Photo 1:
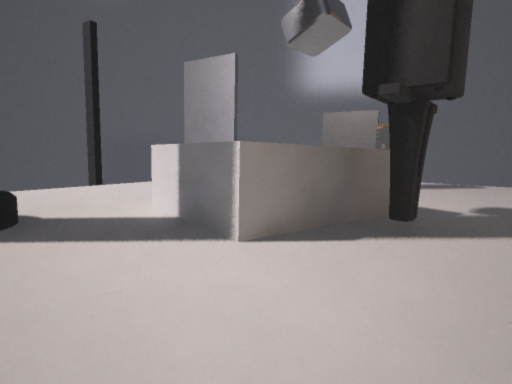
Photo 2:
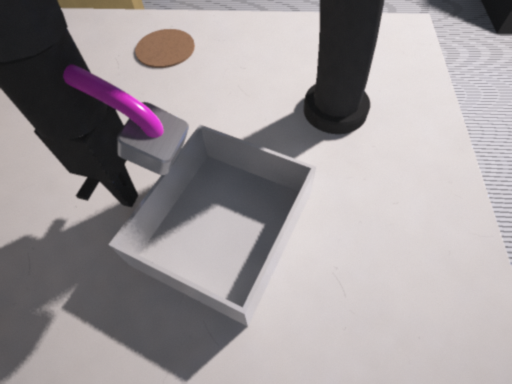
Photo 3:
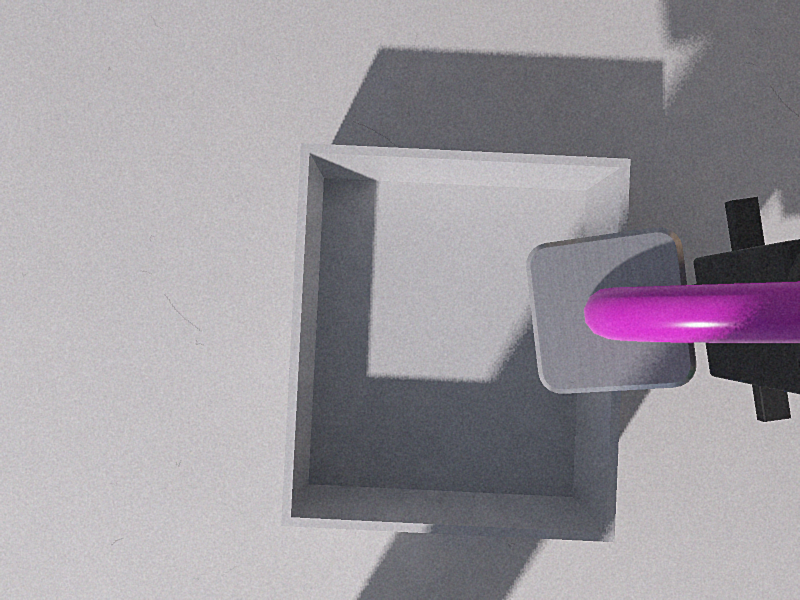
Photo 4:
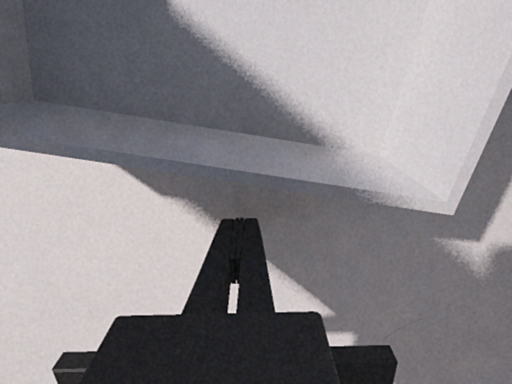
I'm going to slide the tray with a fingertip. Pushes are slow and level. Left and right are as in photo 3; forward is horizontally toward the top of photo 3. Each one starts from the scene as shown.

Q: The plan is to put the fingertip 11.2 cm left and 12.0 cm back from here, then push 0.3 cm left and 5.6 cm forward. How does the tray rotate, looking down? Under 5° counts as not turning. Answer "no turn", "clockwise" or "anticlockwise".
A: no turn

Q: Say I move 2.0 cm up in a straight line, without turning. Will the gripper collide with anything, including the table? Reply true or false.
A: false

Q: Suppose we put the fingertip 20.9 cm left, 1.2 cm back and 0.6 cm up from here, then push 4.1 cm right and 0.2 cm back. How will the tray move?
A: It slides along with almost no turn.

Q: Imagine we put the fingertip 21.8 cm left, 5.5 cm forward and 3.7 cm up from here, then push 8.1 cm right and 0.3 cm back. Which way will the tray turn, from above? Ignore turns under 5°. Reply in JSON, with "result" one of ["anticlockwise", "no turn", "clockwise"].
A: {"result": "clockwise"}

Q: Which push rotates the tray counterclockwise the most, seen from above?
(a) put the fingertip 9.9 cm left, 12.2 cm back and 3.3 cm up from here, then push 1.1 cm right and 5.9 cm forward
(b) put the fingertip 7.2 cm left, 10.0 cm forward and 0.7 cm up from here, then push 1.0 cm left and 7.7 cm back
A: (a)

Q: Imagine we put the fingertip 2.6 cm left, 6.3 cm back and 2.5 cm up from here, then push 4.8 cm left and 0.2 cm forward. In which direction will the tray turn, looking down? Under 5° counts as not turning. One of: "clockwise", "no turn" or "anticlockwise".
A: clockwise

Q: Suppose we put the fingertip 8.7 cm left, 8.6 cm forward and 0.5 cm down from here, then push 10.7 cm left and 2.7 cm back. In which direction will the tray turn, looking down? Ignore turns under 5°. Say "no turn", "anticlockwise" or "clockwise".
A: anticlockwise

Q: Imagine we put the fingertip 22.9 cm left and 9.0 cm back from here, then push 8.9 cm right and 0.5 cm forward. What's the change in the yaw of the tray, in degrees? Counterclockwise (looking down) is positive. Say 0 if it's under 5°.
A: 21

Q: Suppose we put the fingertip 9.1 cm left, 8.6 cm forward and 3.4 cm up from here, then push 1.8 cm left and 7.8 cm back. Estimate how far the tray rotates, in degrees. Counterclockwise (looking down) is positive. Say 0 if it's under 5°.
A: 0
